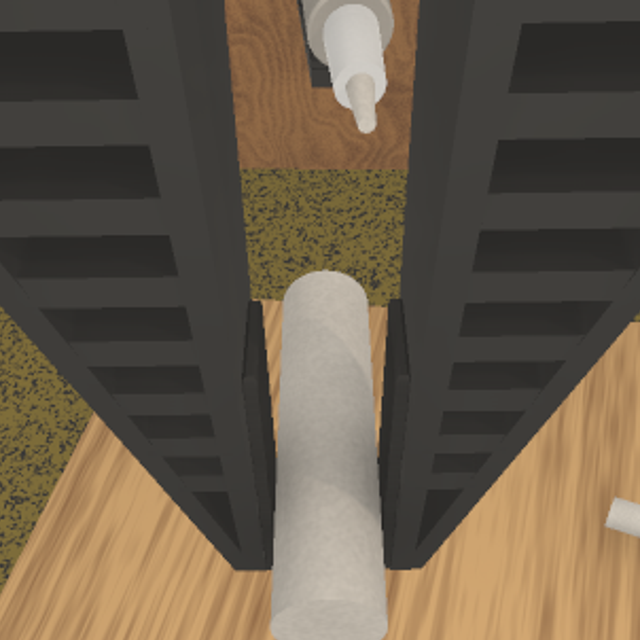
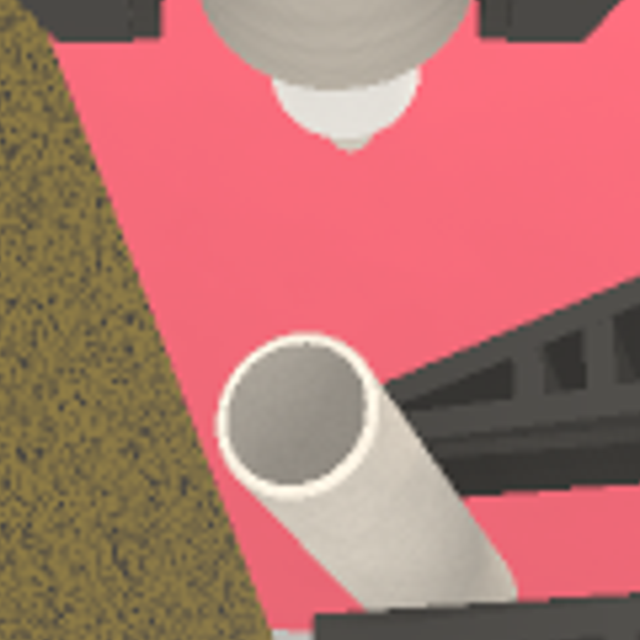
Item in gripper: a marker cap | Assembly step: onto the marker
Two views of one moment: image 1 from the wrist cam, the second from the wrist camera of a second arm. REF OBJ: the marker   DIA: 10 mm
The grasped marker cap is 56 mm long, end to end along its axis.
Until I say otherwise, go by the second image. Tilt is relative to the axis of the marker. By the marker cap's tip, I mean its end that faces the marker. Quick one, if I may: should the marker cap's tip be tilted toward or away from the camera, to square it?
Toward
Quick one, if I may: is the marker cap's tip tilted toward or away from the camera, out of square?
Away
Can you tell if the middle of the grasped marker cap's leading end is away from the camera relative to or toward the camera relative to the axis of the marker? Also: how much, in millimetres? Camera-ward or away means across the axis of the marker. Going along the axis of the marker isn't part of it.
Toward, 9.4 mm
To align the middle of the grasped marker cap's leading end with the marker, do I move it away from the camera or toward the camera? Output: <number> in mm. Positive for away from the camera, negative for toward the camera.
9.4
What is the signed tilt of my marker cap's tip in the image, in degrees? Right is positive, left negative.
-12°
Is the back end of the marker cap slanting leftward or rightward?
It slants rightward.
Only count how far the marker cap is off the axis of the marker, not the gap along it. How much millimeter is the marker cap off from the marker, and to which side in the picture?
6.6 mm to the left
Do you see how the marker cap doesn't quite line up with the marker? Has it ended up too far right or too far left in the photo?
It's ended up too far left.
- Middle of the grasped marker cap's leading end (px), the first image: [325, 305]
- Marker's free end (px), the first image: [366, 125]
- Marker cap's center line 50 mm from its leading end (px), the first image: [328, 583]
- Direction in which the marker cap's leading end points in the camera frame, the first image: [-0.01, -0.80, 0.60]
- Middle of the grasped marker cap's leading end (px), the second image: [295, 412]
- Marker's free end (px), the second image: [350, 129]
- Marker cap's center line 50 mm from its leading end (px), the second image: [440, 588]
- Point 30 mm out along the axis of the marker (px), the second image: [362, 277]
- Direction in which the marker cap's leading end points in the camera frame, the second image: [-0.27, -0.56, -0.79]
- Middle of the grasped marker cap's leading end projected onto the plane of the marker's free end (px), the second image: [267, 281]
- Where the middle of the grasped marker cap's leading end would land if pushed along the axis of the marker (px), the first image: [306, 156]
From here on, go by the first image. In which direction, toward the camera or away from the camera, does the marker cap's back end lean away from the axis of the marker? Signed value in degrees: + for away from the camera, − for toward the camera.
-14
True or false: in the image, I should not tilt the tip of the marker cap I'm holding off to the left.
False
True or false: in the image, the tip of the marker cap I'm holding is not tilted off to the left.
True
